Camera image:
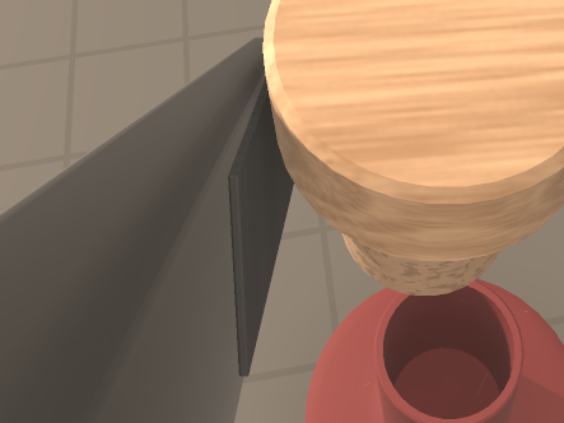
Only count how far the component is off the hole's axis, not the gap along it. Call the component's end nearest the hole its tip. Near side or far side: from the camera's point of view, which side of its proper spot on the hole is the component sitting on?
Near side
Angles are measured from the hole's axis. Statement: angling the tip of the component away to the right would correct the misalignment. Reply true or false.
true
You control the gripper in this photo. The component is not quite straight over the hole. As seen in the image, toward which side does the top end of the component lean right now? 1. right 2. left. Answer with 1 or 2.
1
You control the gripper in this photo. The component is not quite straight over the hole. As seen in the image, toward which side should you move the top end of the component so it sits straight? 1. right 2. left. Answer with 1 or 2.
2
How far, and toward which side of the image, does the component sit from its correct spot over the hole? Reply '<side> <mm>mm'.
left 3.9mm
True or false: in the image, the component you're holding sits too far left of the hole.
True
